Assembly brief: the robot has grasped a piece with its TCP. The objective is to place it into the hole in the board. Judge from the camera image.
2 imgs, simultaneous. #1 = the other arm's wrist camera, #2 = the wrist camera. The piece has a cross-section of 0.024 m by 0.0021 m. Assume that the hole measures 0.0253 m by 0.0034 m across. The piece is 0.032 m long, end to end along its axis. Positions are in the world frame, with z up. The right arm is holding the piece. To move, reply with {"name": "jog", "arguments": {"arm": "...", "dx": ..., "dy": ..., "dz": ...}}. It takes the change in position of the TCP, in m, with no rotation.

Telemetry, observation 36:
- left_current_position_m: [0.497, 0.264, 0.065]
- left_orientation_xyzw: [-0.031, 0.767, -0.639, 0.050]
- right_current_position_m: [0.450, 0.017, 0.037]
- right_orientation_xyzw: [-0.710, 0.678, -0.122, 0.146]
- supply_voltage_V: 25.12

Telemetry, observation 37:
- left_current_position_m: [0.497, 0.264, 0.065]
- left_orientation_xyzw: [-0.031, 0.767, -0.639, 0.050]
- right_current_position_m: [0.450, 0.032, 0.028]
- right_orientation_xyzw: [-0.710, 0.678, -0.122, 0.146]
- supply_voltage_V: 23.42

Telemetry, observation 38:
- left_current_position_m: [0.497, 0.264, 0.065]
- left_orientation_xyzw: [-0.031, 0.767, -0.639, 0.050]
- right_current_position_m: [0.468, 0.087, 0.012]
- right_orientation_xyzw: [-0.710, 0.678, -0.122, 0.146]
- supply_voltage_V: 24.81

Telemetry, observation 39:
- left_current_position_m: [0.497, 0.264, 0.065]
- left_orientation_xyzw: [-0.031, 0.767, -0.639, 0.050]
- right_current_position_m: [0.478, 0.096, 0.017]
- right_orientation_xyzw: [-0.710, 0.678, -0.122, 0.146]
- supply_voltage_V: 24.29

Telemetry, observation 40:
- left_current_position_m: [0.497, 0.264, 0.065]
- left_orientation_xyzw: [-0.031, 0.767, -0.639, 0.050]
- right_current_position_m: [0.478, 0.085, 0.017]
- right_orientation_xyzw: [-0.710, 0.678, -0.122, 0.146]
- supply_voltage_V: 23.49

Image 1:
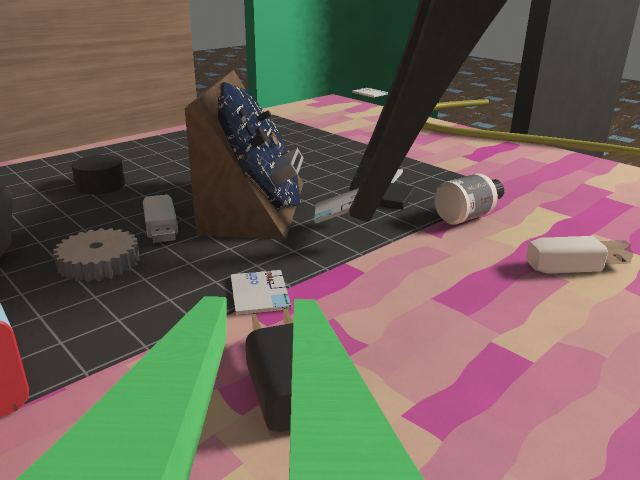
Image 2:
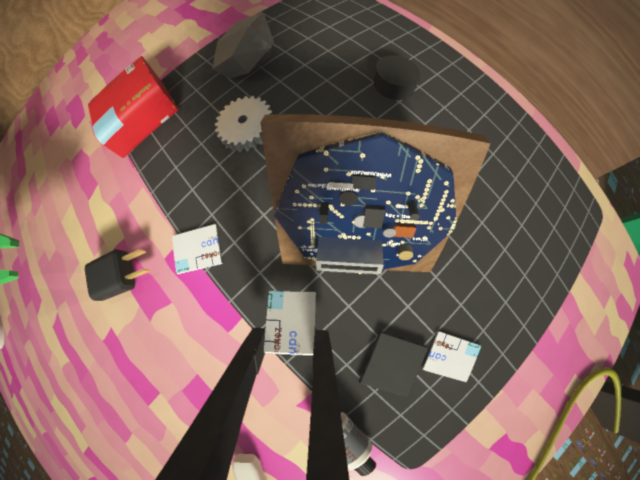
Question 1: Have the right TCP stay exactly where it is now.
{"name": "jog", "arguments": {"arm": "right", "dx": 0.000, "dy": 0.000, "dz": 0.000}}
